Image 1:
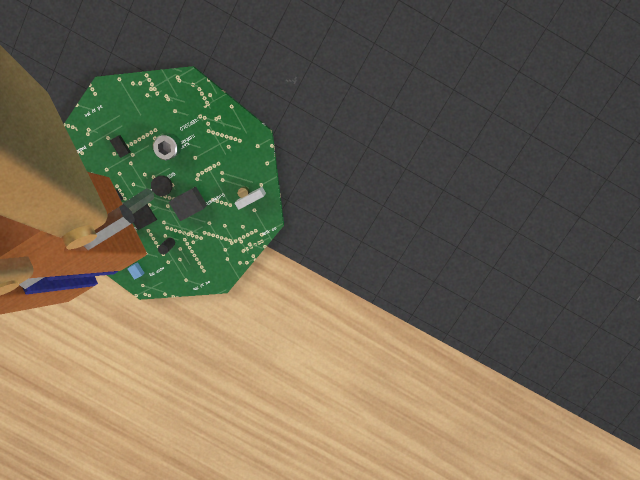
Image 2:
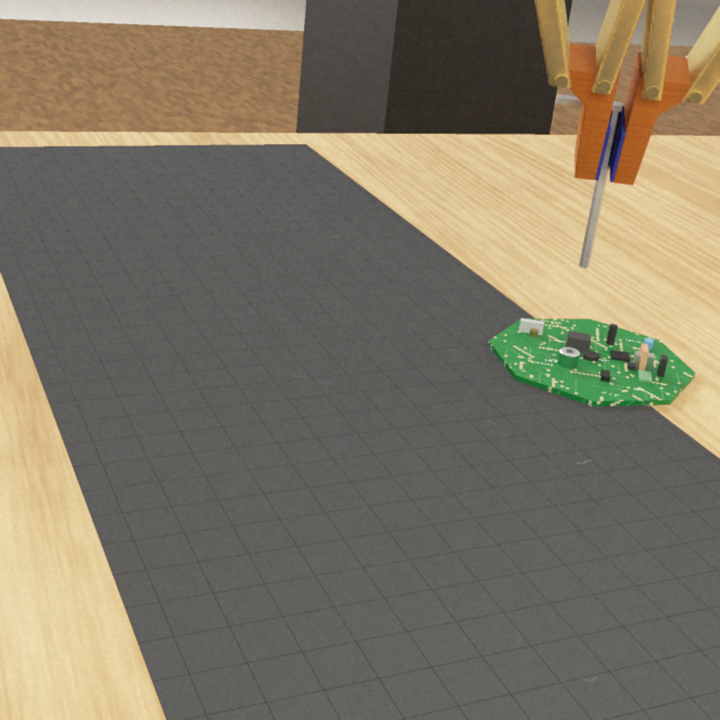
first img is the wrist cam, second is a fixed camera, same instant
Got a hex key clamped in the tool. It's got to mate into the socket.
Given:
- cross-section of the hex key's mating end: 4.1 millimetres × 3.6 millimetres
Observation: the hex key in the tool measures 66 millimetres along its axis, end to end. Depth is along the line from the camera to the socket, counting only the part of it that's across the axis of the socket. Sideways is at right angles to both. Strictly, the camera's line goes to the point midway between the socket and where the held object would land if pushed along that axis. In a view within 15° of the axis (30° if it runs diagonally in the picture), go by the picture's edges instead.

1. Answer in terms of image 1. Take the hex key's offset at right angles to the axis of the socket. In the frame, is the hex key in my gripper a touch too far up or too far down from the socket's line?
down
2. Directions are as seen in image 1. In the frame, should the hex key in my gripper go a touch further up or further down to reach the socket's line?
up
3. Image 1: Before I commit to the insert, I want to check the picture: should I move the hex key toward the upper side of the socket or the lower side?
Move it toward the upper side in the picture.
